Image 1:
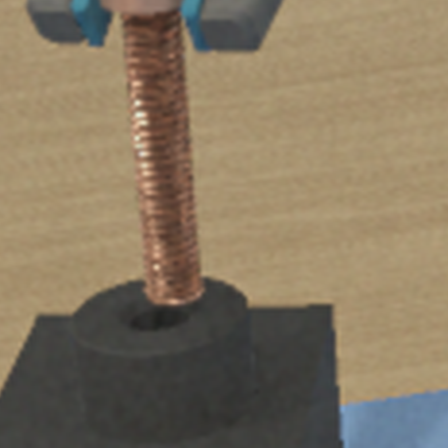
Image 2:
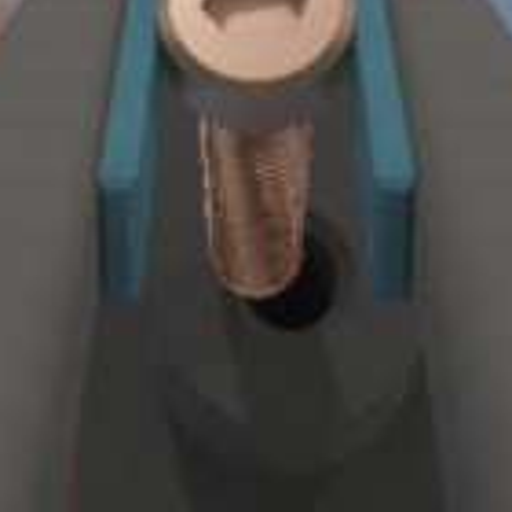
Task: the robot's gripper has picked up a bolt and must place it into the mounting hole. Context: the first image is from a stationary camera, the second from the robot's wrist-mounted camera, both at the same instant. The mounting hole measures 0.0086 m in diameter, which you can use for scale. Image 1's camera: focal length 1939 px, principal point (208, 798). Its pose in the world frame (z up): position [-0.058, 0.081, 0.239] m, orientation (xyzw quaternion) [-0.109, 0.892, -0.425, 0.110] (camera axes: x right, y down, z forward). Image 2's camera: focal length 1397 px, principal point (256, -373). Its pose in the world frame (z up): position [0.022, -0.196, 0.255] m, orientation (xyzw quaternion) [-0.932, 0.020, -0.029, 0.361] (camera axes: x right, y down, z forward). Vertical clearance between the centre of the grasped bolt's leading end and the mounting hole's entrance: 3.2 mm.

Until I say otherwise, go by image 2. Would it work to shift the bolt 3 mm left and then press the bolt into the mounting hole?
Not yet. That move goes the wrong way. Swing the bolt's tail end 2.2° right, pivoting on its tip. Move the bolt 3 mm right. Then slide it straight in.
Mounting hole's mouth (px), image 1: (158, 312)
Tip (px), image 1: (174, 293)
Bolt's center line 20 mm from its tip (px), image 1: (162, 148)
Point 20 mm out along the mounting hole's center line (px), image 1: (139, 168)
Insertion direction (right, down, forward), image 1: [0.10, 0.78, 0.61]
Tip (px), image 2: (255, 250)
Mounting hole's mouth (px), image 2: (290, 273)
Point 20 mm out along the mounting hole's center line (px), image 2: (305, 184)
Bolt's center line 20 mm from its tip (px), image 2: (255, 156)
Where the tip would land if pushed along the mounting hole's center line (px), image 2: (254, 262)
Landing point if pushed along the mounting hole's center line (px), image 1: (177, 315)
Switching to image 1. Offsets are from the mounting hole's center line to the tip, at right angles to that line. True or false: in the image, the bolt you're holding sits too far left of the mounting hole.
False
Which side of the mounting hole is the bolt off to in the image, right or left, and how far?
Right, 3 mm
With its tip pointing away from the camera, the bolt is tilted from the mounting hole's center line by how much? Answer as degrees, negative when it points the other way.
1.0
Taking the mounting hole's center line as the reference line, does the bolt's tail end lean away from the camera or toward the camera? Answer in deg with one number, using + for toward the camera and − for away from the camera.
1.0
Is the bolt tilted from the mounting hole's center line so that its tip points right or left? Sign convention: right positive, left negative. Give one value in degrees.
-2.0
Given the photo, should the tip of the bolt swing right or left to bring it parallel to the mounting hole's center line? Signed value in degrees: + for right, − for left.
2.0
